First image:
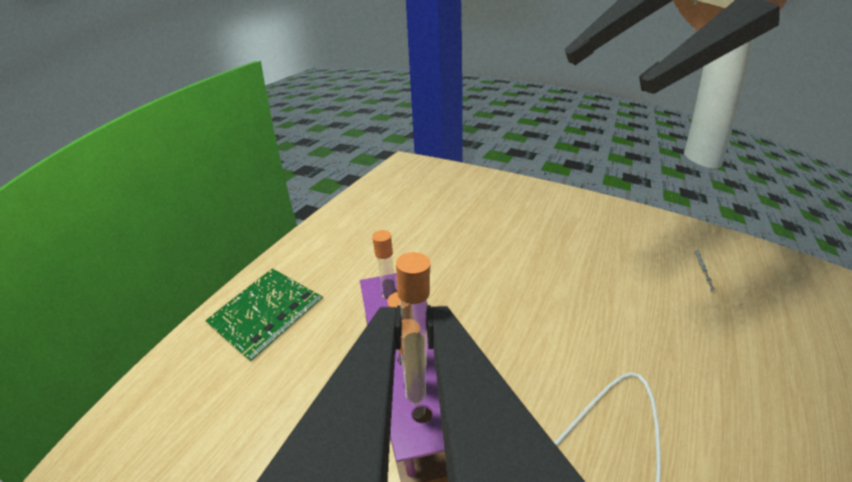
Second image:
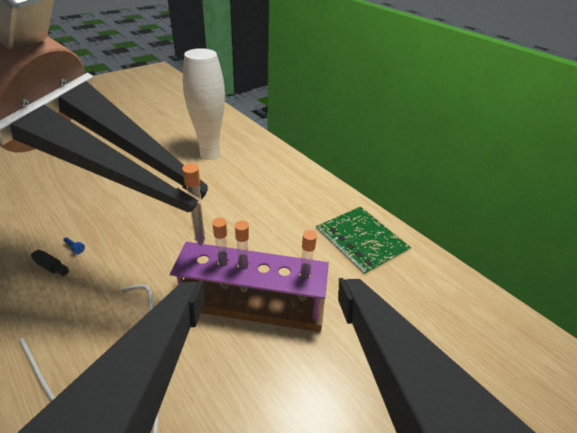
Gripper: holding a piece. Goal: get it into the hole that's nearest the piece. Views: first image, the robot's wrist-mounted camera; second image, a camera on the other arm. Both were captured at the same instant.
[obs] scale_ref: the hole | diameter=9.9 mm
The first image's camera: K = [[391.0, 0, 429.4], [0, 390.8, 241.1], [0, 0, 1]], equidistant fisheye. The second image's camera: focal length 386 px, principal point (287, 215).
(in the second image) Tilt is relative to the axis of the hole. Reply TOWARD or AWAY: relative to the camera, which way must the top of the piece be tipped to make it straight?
AWAY
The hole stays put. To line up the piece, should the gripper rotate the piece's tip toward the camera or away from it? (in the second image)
Rotate the tip 4° toward the camera.
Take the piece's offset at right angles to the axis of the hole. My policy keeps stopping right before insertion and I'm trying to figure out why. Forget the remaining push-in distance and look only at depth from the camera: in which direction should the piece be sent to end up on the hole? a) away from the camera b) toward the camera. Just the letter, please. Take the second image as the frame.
b
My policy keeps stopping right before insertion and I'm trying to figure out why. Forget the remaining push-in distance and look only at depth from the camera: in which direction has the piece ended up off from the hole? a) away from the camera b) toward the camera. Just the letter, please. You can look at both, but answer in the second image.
a
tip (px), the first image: (415, 404)
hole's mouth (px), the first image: (422, 414)
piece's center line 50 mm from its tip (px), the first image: (414, 330)
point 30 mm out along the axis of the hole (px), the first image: (418, 381)
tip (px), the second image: (200, 245)
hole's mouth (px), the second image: (202, 258)
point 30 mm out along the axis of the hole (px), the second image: (199, 233)
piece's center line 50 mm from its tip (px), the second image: (195, 201)
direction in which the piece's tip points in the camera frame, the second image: [-0.07, 0.71, 0.70]
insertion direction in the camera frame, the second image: [-0.05, 0.75, 0.65]
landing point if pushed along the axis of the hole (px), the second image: (202, 256)
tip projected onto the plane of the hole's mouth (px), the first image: (417, 417)
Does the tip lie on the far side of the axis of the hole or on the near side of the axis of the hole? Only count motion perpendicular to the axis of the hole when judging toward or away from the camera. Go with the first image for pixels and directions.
near side
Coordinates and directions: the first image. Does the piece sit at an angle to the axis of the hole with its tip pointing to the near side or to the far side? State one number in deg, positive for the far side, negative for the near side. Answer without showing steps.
-2
